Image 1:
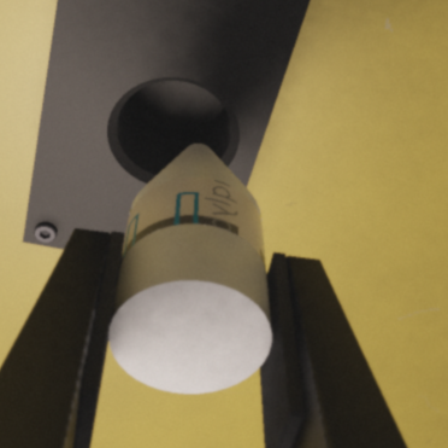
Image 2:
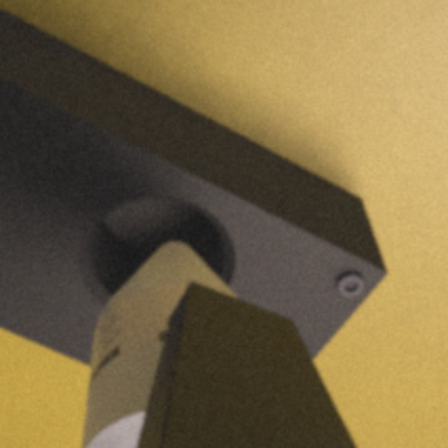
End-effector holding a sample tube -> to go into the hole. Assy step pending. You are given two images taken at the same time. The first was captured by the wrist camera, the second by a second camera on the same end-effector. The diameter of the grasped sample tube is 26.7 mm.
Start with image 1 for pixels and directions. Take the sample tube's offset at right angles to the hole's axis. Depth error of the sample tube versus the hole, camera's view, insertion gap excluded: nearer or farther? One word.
farther

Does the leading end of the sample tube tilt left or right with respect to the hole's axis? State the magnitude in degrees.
0.0°
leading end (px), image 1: (198, 155)
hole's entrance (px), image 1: (173, 135)
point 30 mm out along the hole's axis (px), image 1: (165, 217)
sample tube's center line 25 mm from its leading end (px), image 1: (195, 226)
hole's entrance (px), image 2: (157, 262)
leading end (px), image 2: (175, 256)
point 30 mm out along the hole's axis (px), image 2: (153, 365)
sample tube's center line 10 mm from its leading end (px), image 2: (175, 288)
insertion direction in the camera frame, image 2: [0.00, -0.52, 0.86]
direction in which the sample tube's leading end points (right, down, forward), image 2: [0.00, -0.52, 0.86]
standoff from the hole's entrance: 5.2 mm
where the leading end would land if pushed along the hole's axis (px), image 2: (175, 241)
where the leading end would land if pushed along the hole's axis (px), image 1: (198, 143)

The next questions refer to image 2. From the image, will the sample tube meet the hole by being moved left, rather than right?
Yes

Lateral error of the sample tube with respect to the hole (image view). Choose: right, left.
Right
